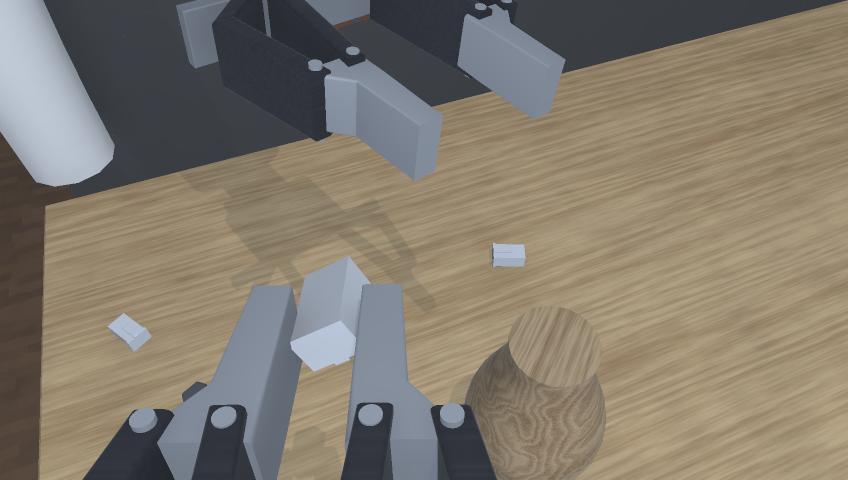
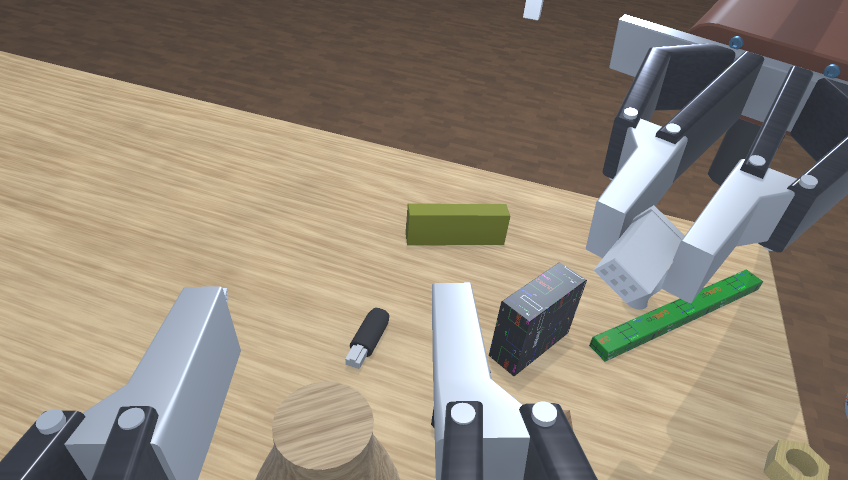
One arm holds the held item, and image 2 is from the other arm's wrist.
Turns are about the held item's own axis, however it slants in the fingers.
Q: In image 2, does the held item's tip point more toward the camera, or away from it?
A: toward

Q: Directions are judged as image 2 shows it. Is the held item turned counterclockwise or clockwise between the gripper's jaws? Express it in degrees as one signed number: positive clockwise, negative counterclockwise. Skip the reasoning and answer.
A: 28

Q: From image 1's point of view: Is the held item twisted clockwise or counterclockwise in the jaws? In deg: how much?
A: 28 deg counterclockwise
